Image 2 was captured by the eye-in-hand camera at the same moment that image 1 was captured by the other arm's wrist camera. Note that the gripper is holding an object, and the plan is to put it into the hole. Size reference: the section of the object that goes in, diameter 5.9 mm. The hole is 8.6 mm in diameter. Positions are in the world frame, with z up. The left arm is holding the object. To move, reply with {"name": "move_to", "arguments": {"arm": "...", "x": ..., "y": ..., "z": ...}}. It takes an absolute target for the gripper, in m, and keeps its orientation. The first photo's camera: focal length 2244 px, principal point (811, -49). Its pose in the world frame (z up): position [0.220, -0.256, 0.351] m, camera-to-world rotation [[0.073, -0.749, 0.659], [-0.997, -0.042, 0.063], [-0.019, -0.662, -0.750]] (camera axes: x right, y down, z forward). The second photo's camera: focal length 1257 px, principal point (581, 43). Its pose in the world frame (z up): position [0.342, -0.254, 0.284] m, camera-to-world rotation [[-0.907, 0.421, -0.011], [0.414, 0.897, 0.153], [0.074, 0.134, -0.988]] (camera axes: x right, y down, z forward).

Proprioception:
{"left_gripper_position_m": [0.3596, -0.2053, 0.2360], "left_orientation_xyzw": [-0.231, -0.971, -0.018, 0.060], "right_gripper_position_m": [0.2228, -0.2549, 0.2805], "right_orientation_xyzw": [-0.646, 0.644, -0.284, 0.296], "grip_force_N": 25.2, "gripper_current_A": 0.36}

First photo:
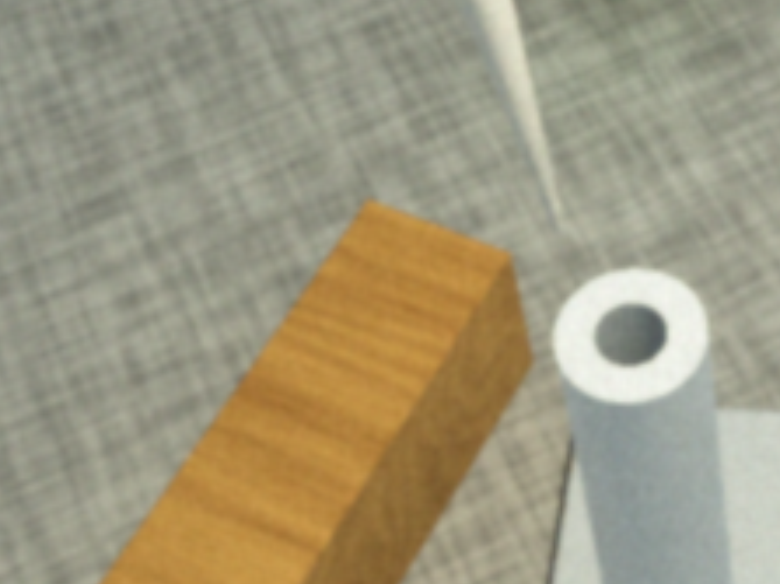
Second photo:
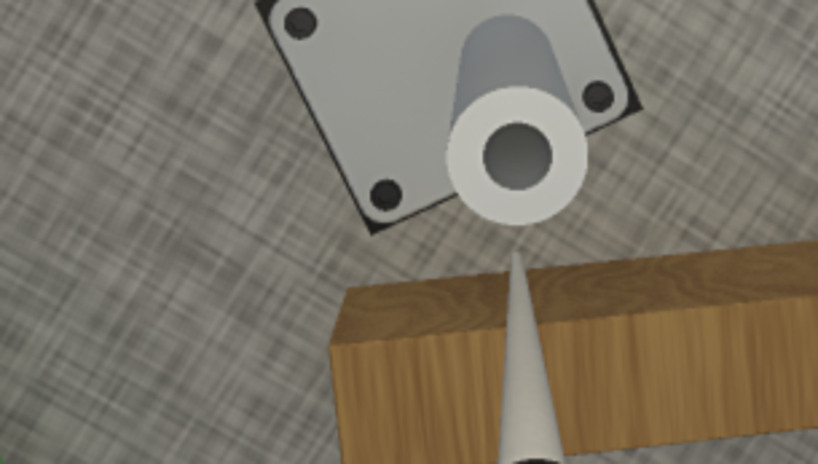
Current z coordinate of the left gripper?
0.2360 m

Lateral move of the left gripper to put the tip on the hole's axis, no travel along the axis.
{"name": "move_to", "arguments": {"arm": "left", "x": 0.3557, "y": -0.2124, "z": 0.2360}}
